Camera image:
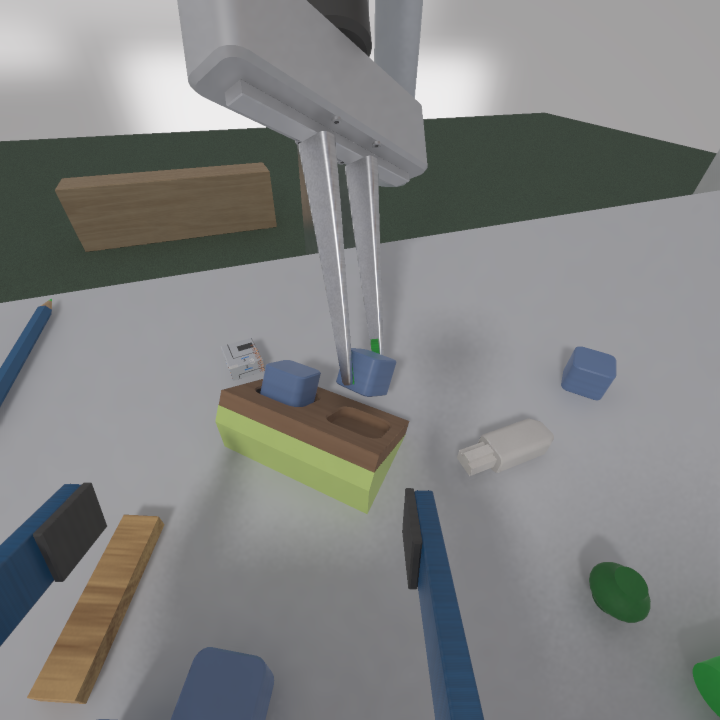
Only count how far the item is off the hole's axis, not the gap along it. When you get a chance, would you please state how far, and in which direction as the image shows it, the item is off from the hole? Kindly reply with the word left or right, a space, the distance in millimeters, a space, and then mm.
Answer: left 3.4 mm

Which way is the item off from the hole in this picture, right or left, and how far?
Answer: Left, 3.4 mm

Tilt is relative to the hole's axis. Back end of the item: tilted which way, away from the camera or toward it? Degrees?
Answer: Away from the camera, 4°

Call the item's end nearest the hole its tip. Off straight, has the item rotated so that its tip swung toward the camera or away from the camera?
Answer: Toward the camera

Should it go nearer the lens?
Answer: Yes
